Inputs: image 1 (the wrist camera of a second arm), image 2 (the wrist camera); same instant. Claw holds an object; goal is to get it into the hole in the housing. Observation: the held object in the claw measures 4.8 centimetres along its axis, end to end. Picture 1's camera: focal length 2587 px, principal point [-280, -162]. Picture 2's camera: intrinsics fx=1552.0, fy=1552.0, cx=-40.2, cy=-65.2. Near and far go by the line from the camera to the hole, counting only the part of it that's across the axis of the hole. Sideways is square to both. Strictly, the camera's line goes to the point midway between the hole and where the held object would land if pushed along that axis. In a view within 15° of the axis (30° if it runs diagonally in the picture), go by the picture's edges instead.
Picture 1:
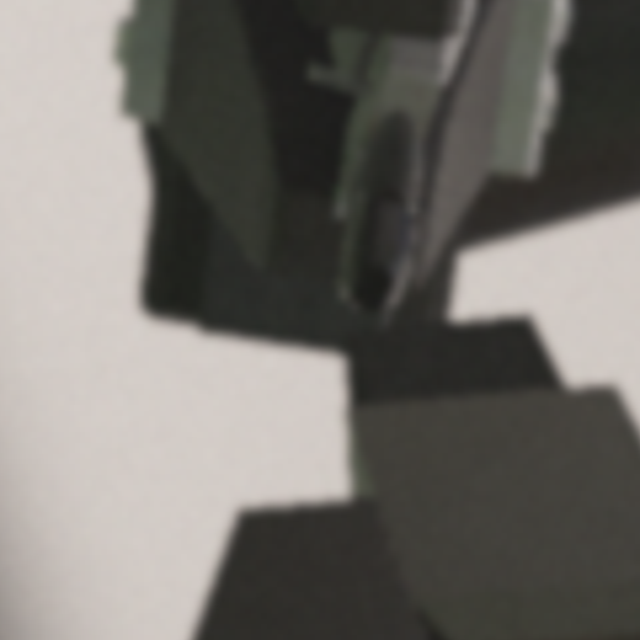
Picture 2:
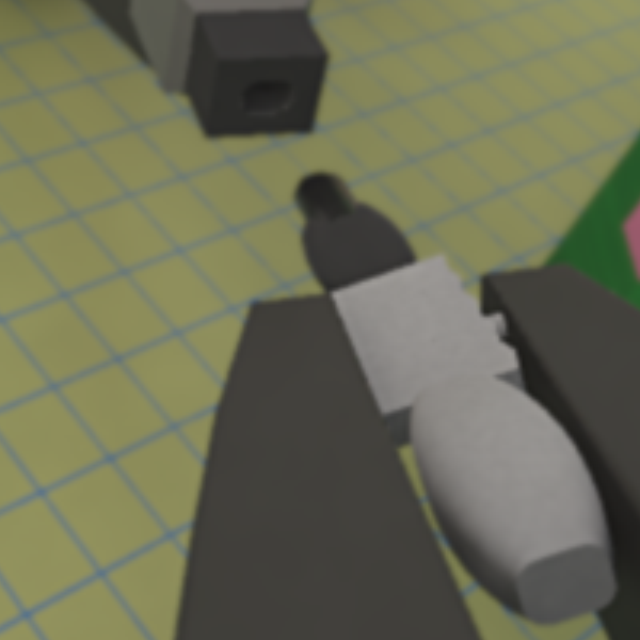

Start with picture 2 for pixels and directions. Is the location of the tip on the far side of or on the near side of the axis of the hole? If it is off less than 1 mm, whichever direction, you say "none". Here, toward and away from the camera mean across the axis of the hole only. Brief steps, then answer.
Picture 2: tip at [313, 183], hole at [267, 97]
Picture 1: tip at [373, 288], hole at [440, 413]
Let g be the gap along the axis, d the offset away from picture 2's camera, and s the offset to the right in picture 2
s ≈ 0.3 mm
In picture 2 it looks 8.1 mm out along the axis: 0.67 g + 0.74 d = 8.1
In picture 1 it looks -0.7 mm across the axis (right is positive): -0.69 d + 0.72 s = -0.7
Solving: g = 10.6 mm, d = 1.3 mm
Answer: far side

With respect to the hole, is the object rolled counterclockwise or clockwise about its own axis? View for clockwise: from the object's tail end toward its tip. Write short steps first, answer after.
Across its tip, its midline runs from [297, 189] to [329, 177]
Matched to the hole, that would run from [297, 183] to [330, 183]
So it's rolled about 21° counterclockwise
Answer: counterclockwise

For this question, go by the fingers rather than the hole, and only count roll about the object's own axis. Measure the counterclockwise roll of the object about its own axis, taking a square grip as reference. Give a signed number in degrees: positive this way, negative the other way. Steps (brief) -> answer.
Across its tip, its midline runs from [297, 189] to [329, 177]
Square in the fingers, that would run from [297, 186] to [330, 180]
So it's rolled about 11° counterclockwise
Answer: +11

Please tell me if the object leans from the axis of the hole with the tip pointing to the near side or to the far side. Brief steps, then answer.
If it were straight, the object would be seen about 46° from end-on
It's seen about 32° from end-on
Its tail end leans 46 - 32 = 14° to the near side, so its tip points to the far side
Answer: far side
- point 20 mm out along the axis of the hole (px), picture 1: [358, 215]
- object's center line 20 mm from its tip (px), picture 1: [389, 137]
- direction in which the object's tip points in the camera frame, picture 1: [-0.28, 0.29, -0.91]
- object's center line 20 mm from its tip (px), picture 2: [393, 309]
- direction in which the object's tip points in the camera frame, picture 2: [-0.07, -0.31, 0.95]
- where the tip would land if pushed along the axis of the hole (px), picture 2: [275, 106]
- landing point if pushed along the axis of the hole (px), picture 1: [417, 399]

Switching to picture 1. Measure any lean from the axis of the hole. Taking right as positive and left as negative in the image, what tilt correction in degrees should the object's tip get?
12°

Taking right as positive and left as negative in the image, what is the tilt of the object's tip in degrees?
-12°
